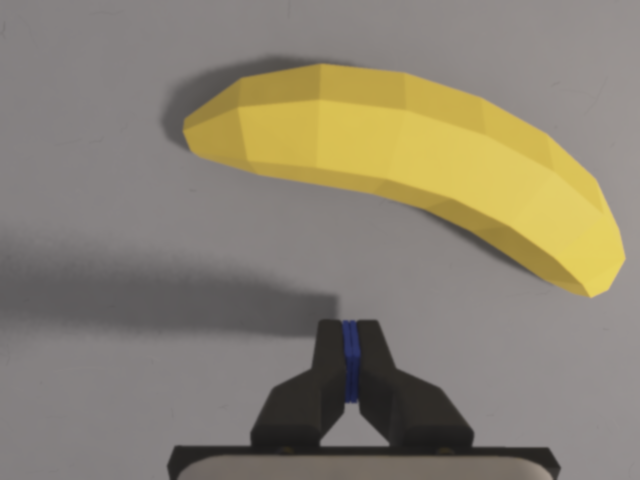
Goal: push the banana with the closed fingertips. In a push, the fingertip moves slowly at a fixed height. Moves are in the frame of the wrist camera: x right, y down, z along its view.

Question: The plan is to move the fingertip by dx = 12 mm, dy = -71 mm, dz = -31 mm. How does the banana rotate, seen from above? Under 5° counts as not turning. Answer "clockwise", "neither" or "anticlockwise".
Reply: clockwise
